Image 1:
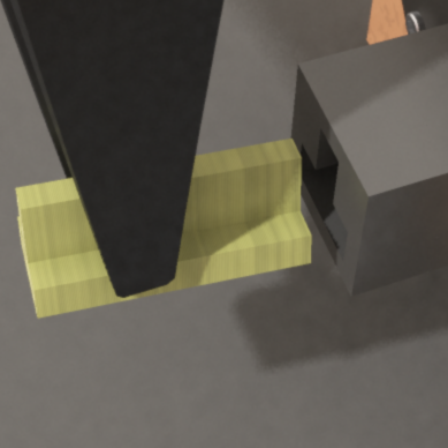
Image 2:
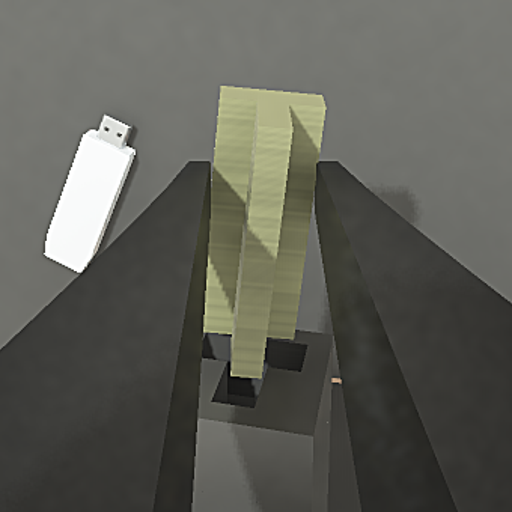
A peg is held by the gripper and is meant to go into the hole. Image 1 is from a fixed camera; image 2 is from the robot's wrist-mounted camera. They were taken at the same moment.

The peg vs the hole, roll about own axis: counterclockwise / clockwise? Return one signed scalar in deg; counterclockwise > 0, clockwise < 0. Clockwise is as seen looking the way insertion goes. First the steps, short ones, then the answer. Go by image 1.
Across its leading end, its midline runs from (295, 228) to (296, 147)
Matched to the hole, that would run from (291, 219) to (300, 156)
So it's rolled about 13° counterclockwise
Answer: 13
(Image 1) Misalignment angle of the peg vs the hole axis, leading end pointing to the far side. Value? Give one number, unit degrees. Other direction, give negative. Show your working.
If it were straight, the peg would be seen about 74° from end-on
It's seen about 77° from end-on
Its tail end leans 77 - 74 = 3° to the far side, so its leading end points to the near side
Answer: -3
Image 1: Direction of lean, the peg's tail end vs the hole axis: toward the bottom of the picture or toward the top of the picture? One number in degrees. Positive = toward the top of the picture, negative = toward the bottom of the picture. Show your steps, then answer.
Leading end at (295, 189)
30 mm back along its center line: (104, 225)
If it were straight, that would be at (109, 243)
The difference has a component of 19.3 px toward the top of the picture
At about 6.74 px/mm, that's 19.3 / 6.74 = 2.9 mm
Its tail end leans asin(2.9 / 30) = 6° that way, so its leading end points toward the bottom of the picture
Answer: 6
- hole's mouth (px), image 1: (324, 181)
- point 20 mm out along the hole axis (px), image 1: (203, 217)
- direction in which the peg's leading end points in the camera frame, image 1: [0.96, -0.17, 0.23]
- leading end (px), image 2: (245, 344)
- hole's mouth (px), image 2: (245, 369)
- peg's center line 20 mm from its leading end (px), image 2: (258, 237)
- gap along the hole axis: 4.8 mm
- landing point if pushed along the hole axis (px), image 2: (245, 369)
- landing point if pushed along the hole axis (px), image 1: (324, 180)
